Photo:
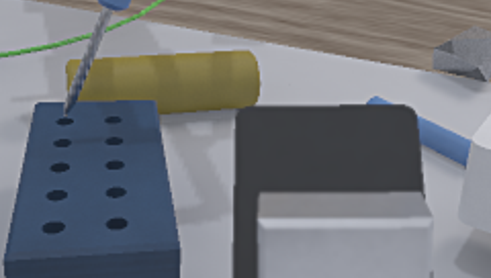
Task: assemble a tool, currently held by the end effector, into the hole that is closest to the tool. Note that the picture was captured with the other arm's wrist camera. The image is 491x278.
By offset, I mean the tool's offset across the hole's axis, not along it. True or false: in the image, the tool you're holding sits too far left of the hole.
False

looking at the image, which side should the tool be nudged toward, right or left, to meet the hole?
left

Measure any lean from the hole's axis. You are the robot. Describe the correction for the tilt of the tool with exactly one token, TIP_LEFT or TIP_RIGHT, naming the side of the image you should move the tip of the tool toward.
TIP_RIGHT

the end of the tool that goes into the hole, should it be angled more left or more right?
right

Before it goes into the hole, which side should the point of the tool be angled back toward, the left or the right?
It should be angled back toward the right.
